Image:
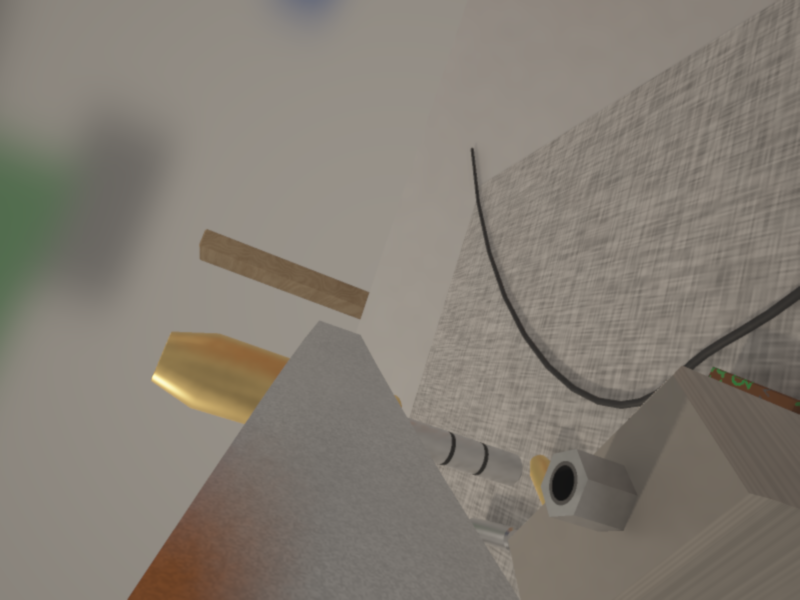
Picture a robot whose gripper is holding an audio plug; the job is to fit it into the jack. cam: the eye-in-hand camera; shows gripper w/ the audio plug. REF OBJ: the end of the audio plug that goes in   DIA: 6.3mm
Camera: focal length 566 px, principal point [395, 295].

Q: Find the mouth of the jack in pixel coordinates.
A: [562, 482]

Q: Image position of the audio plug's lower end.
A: [515, 471]

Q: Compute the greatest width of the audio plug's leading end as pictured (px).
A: 23 px

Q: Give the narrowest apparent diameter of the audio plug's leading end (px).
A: 14 px

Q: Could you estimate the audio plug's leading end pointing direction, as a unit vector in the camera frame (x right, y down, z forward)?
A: [0.87, 0.36, 0.34]

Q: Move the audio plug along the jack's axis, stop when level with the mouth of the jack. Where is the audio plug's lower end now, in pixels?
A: [554, 483]

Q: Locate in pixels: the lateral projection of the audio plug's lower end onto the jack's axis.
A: [523, 470]

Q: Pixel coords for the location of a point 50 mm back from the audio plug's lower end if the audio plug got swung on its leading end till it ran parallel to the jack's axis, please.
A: [277, 394]

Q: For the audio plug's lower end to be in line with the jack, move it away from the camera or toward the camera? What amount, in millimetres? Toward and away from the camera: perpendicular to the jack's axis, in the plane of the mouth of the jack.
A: toward, 2.6 mm

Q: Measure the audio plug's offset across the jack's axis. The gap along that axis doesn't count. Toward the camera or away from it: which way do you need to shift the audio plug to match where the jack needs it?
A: Toward

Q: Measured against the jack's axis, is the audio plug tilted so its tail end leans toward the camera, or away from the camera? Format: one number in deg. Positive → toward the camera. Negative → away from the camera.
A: 5

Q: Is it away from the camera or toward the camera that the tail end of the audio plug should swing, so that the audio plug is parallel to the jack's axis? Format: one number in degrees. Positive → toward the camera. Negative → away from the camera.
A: -5
